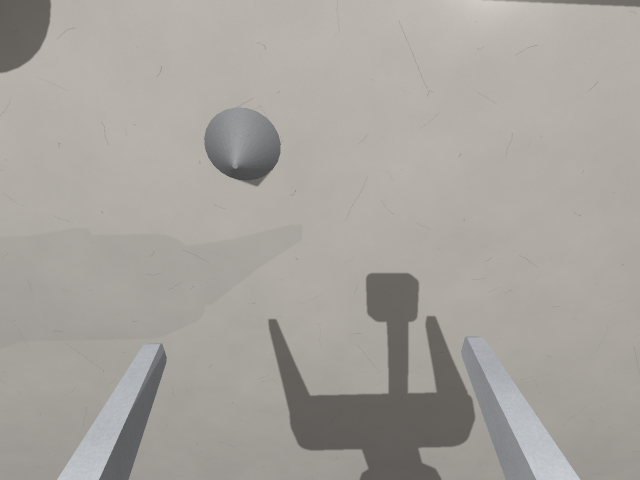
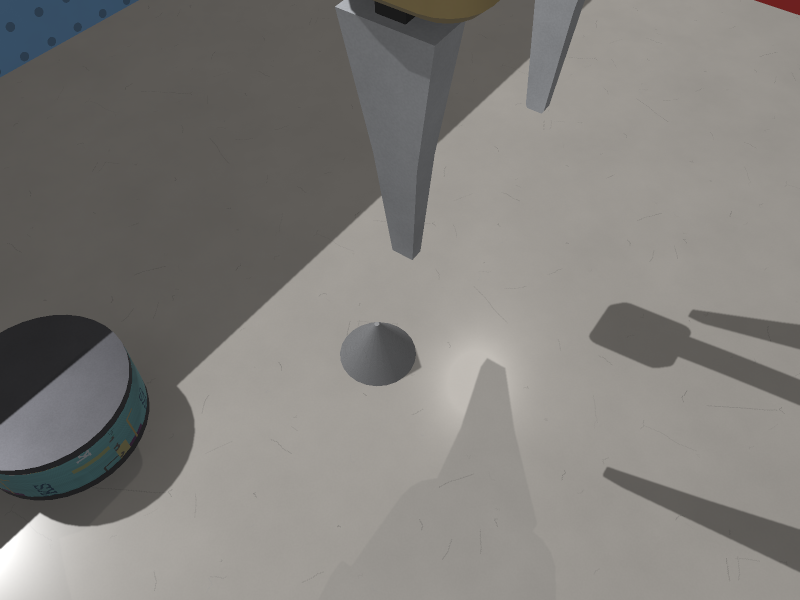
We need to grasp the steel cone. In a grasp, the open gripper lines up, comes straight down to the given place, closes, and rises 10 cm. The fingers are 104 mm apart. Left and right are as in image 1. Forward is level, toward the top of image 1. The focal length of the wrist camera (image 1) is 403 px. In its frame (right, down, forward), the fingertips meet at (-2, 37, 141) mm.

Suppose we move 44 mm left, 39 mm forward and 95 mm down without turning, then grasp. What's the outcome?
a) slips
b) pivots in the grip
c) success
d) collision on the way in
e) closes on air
e

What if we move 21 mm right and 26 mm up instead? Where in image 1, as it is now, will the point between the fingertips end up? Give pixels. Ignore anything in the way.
(387, 414)

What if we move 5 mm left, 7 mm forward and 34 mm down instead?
(300, 271)
